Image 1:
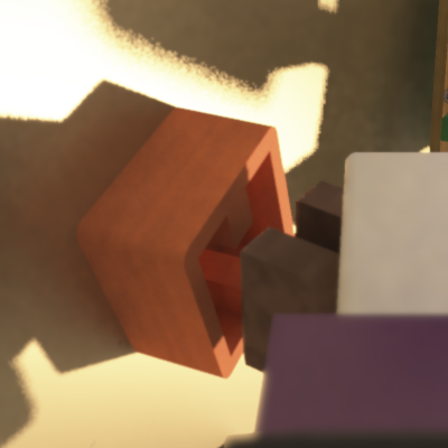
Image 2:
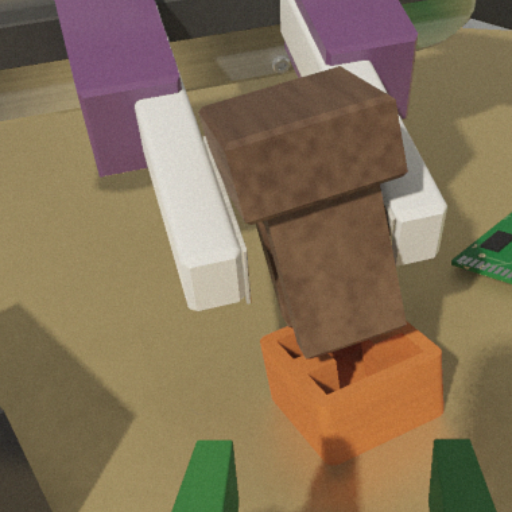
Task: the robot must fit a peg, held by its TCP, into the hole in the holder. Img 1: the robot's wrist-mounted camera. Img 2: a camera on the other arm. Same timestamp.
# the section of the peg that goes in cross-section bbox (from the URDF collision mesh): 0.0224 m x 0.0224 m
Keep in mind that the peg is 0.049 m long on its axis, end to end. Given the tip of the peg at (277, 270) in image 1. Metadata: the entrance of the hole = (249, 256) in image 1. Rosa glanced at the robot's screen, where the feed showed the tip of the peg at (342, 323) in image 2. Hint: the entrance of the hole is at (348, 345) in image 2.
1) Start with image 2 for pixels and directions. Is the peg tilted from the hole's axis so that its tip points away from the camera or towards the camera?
towards
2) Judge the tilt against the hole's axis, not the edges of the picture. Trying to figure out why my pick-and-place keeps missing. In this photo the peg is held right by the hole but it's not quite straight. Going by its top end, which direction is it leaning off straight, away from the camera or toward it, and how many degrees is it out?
Away from the camera, 6°
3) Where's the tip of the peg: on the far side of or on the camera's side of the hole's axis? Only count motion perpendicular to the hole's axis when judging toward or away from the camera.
far side
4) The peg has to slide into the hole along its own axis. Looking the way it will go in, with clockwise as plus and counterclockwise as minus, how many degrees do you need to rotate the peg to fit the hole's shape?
-12°
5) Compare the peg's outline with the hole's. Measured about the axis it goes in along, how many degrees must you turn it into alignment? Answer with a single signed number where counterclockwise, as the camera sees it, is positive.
+12 degrees
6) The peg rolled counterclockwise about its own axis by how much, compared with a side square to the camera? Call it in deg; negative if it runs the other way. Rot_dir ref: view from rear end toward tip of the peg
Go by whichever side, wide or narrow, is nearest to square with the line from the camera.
+10
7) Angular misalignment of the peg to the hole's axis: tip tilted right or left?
right
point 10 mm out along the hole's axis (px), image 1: (306, 271)
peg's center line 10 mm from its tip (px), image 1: (332, 292)
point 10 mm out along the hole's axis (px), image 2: (343, 308)
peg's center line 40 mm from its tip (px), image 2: (299, 145)
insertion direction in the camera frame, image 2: [0.11, 0.77, 0.63]
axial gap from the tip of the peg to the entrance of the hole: 5.4 mm
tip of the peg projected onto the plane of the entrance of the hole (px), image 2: (345, 343)
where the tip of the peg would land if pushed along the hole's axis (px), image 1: (246, 262)
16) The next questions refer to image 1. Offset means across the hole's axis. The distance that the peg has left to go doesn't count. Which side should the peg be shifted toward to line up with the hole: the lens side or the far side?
the far side
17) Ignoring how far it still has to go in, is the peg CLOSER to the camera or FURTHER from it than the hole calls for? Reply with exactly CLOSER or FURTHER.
CLOSER
